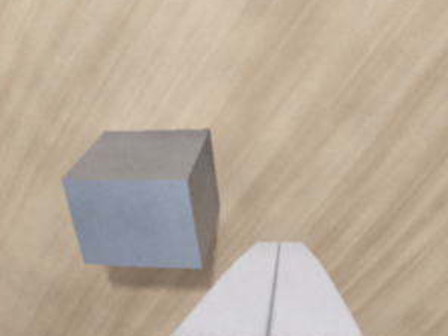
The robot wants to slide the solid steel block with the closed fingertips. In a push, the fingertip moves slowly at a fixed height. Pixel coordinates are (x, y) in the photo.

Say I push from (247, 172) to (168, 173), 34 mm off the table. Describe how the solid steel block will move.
It slides, and turns counterclockwise by about 25° (seen from above).
